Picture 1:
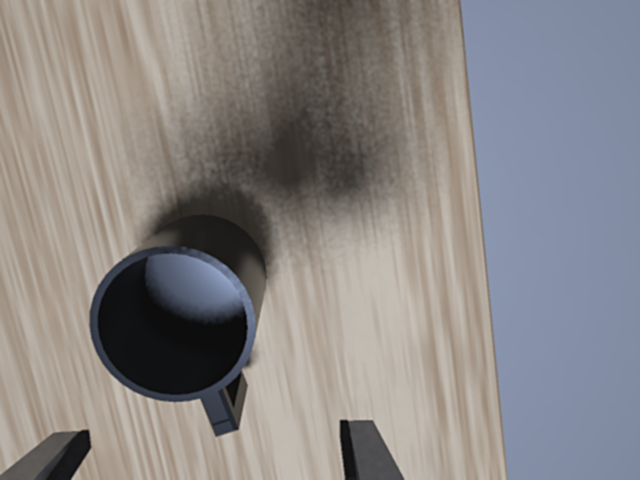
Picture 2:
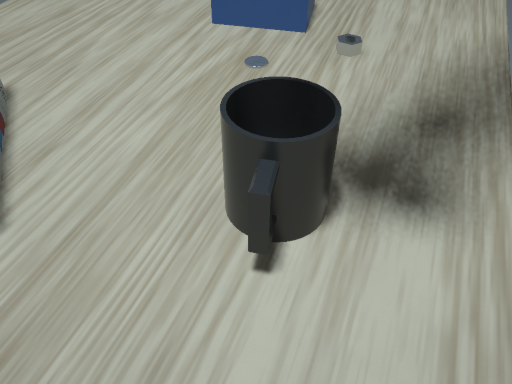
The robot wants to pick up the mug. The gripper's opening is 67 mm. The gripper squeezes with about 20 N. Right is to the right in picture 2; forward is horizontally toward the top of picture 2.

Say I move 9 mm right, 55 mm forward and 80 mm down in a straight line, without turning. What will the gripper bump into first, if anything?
Nothing
